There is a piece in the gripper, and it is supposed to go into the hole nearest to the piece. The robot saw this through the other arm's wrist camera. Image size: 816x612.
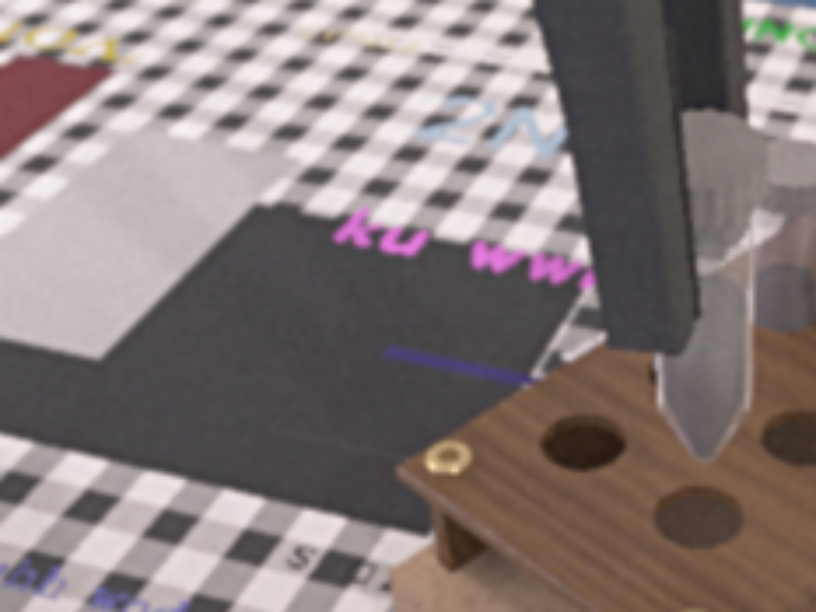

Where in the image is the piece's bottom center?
[705, 455]
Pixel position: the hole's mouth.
[699, 516]
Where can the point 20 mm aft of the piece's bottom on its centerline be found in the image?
[704, 344]
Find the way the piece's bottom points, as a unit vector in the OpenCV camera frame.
[0.01, 0.68, 0.73]
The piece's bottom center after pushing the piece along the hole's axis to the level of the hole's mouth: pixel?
[703, 522]
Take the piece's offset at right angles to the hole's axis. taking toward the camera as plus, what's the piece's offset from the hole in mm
+1.1 mm
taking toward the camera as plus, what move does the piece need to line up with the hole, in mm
-1.1 mm
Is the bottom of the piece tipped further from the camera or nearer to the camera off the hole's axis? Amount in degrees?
further, 5°
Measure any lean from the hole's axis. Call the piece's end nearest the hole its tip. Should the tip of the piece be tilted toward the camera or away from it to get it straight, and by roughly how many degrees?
Toward the camera, 5°
